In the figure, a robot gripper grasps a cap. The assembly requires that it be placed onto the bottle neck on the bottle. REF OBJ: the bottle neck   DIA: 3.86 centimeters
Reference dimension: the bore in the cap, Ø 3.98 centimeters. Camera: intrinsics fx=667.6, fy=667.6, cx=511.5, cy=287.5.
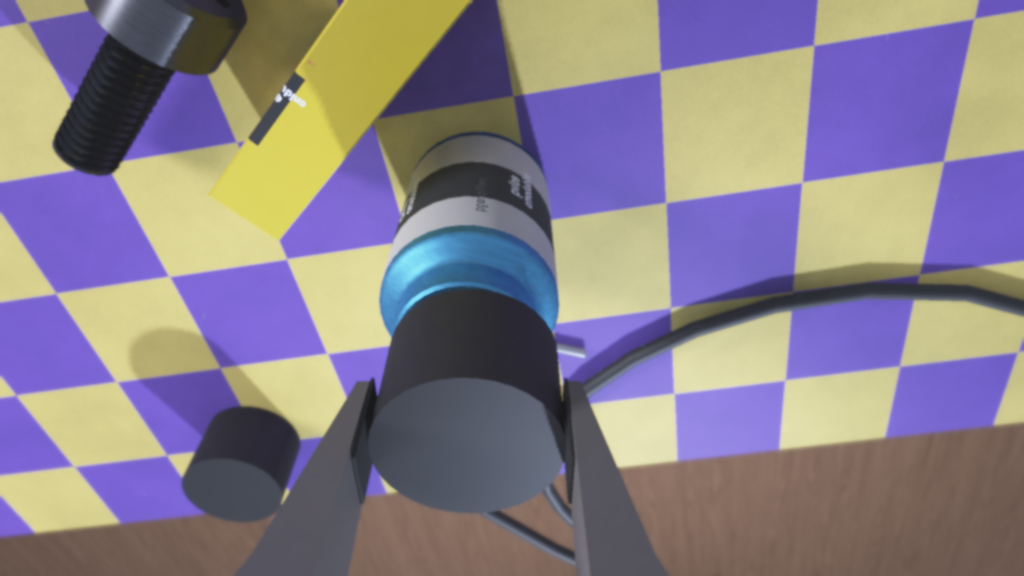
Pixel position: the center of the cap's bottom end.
(474,357)
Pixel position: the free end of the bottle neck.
(466,343)
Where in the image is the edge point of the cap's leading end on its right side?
(557,363)
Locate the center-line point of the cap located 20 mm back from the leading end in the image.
(470,413)
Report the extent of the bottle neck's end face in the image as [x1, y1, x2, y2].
[396, 286, 535, 393]
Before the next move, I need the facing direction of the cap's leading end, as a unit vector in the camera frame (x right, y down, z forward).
[0.00, -0.57, 0.82]
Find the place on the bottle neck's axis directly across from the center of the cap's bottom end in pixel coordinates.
(465,357)
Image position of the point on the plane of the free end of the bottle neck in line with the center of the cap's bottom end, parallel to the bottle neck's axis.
(475,342)
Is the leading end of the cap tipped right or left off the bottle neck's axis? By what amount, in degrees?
0.0°
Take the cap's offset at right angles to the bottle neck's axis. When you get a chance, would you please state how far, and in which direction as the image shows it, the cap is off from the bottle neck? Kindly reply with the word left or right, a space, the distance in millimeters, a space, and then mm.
right 2 mm
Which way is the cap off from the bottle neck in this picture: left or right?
right
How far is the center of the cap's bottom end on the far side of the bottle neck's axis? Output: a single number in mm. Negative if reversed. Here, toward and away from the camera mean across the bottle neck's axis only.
0
